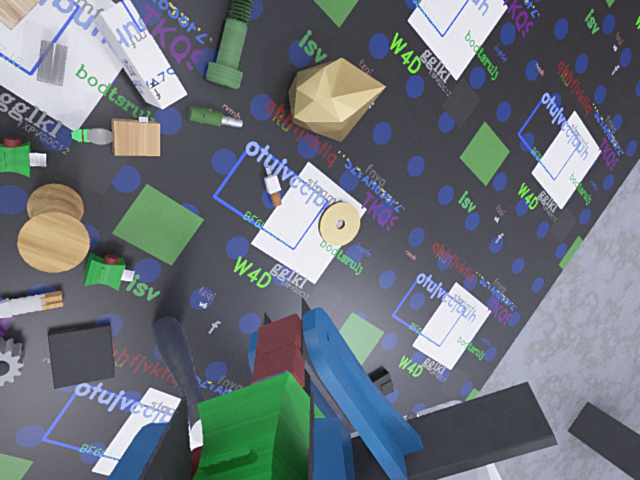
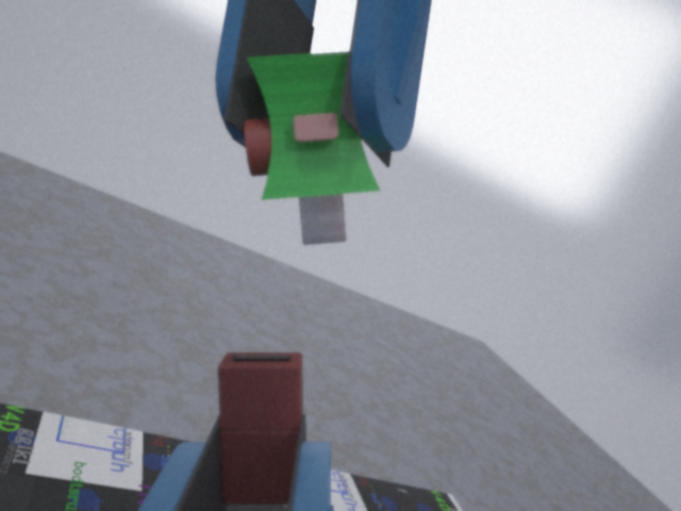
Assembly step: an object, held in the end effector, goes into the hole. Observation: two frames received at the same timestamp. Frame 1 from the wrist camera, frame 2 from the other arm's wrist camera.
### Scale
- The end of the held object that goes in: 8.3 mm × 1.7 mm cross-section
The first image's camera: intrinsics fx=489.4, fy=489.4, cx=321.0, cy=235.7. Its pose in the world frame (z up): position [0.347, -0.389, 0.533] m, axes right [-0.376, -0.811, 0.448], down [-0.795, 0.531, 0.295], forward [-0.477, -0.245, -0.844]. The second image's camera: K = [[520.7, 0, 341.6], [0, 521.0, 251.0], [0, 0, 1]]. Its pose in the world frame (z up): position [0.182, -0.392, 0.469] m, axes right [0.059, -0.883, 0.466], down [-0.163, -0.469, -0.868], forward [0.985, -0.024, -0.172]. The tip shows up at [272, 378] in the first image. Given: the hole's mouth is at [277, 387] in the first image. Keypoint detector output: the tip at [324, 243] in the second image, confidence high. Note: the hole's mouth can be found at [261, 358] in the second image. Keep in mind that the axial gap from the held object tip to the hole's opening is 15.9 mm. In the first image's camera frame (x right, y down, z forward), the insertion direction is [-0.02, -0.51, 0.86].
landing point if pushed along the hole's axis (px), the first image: [277, 326]
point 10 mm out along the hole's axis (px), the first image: [274, 420]
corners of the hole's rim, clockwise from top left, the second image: [234, 355], [289, 355], [288, 361], [231, 361]
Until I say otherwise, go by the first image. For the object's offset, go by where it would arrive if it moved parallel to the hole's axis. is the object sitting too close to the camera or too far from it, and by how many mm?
too close to the camera, 20 mm
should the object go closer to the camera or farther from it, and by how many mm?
farther from the camera, 20 mm
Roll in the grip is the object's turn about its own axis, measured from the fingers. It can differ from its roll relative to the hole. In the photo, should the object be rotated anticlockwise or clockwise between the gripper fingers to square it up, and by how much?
It should be rotated 27° clockwise between the fingers.
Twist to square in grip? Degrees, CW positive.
+27°
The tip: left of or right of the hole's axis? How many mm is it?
left, 1 mm
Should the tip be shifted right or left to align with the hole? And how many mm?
right, 1 mm
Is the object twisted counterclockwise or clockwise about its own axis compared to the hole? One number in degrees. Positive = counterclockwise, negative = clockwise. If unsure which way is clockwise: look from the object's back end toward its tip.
3
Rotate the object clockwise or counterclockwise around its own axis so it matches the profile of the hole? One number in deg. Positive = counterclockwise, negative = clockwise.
-3
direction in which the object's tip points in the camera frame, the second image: [0.07, 0.98, 0.16]
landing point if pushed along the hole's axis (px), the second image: [325, 324]
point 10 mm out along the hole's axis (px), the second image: [259, 297]
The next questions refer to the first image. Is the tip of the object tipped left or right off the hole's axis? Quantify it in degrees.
right, 4°
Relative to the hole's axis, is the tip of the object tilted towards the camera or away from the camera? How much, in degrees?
towards, 2°
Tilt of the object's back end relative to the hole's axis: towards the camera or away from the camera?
away
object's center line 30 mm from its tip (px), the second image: [311, 77]
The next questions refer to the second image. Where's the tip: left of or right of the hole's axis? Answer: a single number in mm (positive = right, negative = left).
11
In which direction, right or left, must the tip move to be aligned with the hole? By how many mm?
left, 11 mm
